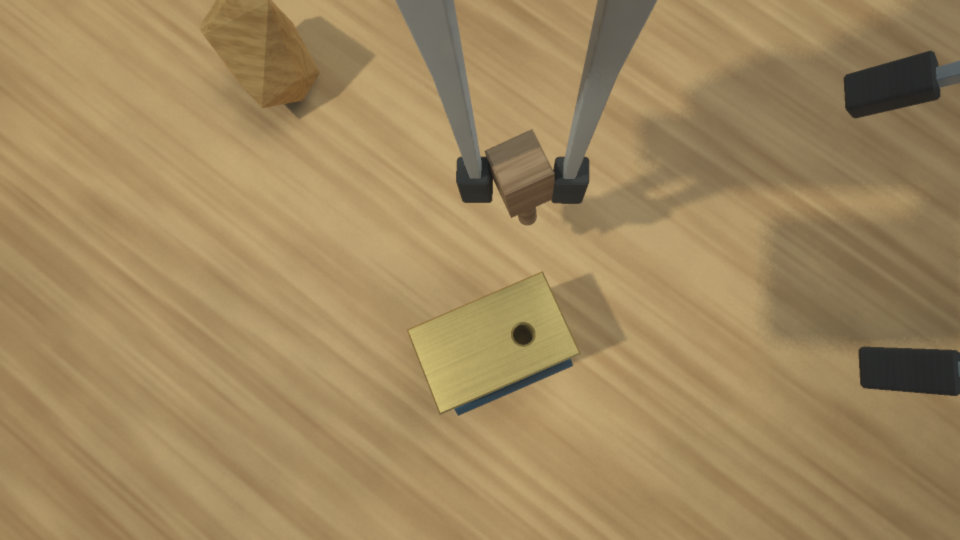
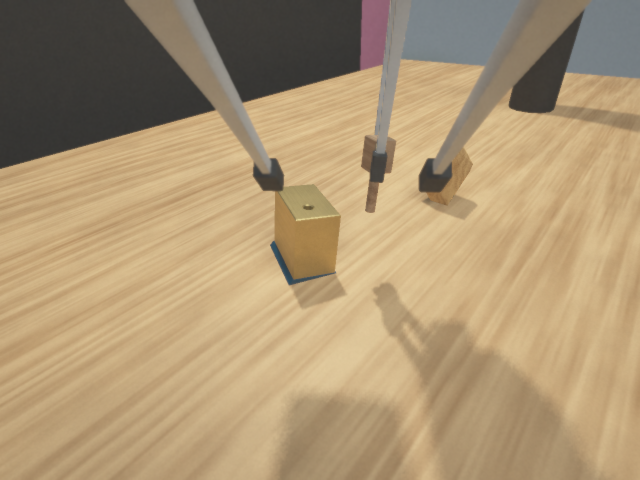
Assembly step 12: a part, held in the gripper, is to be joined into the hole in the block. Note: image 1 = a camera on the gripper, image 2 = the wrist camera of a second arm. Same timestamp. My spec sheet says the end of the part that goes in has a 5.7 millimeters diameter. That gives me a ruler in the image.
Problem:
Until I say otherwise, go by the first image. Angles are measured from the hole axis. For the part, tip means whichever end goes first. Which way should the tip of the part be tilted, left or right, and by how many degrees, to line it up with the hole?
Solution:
Left, 3.7 degrees
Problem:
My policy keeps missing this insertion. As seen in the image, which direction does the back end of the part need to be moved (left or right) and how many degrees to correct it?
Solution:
Right, 3.7 degrees
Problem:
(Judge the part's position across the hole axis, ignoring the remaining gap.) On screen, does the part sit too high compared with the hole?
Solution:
Yes
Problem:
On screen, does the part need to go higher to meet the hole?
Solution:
No
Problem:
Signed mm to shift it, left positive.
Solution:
1.9 mm
